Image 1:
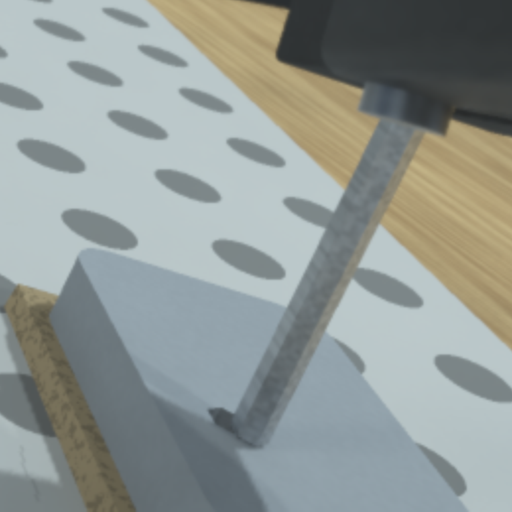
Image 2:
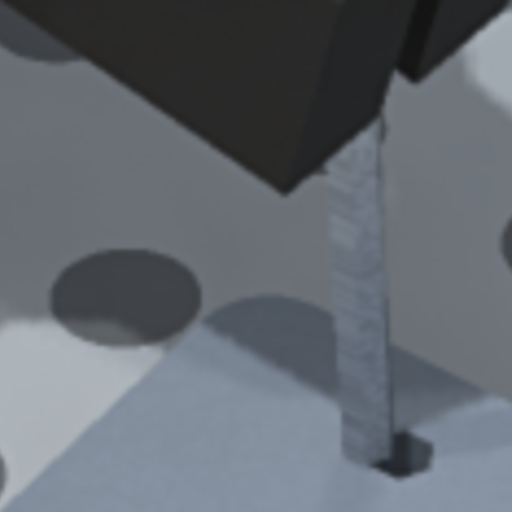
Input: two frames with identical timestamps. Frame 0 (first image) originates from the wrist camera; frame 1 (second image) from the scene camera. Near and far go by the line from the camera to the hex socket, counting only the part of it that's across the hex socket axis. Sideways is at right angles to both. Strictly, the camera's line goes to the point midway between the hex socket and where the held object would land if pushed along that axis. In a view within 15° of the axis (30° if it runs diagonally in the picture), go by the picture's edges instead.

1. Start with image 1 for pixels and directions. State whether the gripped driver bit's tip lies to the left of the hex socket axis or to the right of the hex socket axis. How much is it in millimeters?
right, 1.8 mm
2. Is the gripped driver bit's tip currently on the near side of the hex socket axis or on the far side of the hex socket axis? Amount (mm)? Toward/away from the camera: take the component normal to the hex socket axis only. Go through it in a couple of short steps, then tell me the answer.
Image 1: tip at (247, 435), hex socket at (230, 421)
Image 2: tip at (368, 448), hex socket at (401, 455)
Let g be the gap along the axis, d the offset away from image 1's camera, and s the offset to the right in image 1
s ≈ 1.8 mm
In image 1 it looks -0.2 mm out along the axis: 0.92 g + 0.39 d = -0.2
In image 2 it looks 0.6 mm out along the axis: 0.7 g - 0.69 d - 0.19 s = 0.6
Solving: g = 0.3 mm, d = -1.1 mm
=> near side, 1.1 mm
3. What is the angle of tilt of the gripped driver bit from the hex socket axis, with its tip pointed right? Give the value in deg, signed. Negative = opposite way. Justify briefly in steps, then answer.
Tip at (247, 435)
20 mm back along its center line: (352, 227)
If it were straight, that would be at (358, 228)
The difference has a component of 6.7 px left
At about 13.2 px/mm, that's 6.7 / 13.2 = 0.5 mm
Its tail end leans asin(0.5 / 20) = 1° that way, so its tip points right
=> 1
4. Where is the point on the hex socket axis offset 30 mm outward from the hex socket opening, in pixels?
(396, 108)
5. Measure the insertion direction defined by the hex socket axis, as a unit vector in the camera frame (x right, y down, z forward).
[-0.39, 0.89, 0.25]
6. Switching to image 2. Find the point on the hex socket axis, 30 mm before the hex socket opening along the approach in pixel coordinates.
(376, 99)
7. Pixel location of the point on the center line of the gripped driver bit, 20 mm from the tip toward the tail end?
(356, 207)
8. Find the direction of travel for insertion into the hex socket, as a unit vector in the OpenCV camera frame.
[0.09, 0.73, 0.68]
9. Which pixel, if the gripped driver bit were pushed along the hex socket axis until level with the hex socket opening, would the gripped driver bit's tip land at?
(369, 450)
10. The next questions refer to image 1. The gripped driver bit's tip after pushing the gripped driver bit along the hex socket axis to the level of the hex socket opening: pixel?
(246, 437)
